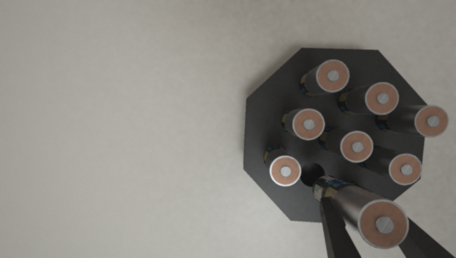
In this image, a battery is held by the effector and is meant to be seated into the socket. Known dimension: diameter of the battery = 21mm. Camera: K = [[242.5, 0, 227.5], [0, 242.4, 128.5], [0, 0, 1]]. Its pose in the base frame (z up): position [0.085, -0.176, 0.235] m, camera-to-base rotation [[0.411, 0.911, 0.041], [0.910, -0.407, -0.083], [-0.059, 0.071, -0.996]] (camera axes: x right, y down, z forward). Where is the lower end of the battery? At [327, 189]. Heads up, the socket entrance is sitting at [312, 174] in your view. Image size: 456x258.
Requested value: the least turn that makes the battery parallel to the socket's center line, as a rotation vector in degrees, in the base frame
[2, 6, 0]

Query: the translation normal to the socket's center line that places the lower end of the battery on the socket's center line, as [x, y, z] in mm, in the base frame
[-0.9, 0.4, 0.0]

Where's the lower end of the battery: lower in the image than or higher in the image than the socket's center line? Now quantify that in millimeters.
lower, 1.0 mm

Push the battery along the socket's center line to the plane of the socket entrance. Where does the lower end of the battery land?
[312, 176]

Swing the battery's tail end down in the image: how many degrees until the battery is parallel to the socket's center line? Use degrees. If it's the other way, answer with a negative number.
+7

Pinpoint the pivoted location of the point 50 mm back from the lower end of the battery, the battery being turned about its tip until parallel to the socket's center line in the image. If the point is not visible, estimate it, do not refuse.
[361, 221]

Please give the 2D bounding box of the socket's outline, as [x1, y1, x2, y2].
[299, 162, 325, 187]

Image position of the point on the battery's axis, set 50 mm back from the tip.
[360, 210]

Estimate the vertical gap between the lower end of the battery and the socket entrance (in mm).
36.9 mm
